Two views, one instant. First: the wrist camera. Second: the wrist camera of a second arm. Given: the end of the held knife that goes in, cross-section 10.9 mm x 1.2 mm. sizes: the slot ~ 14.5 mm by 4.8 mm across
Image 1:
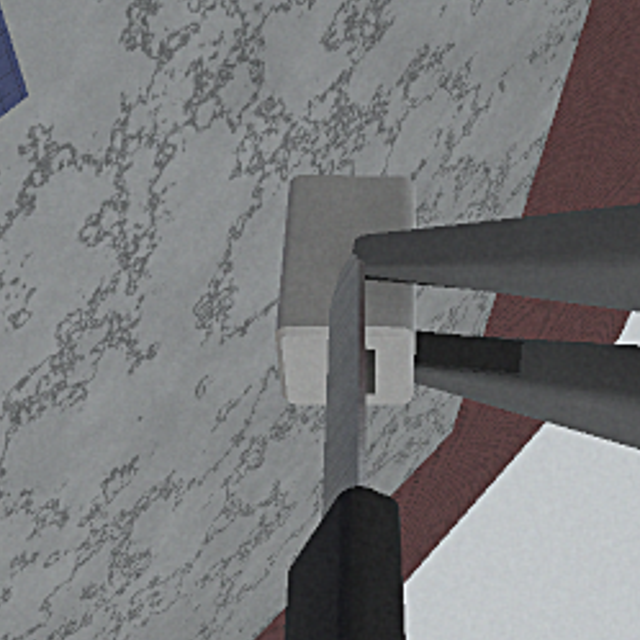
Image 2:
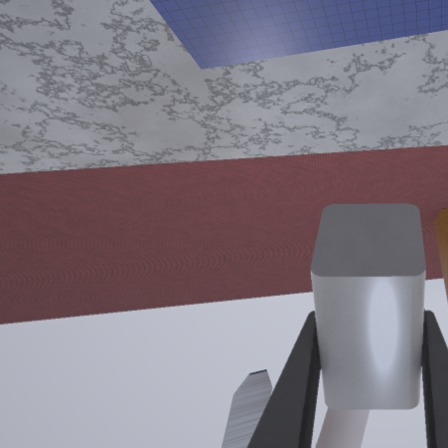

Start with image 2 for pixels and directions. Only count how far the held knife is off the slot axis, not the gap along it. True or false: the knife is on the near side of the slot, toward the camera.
False

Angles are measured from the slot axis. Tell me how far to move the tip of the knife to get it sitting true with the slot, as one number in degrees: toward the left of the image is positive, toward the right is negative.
17°

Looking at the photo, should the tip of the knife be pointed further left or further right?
It should be pointed further left.

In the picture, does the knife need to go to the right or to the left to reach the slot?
It needs to go to the right.
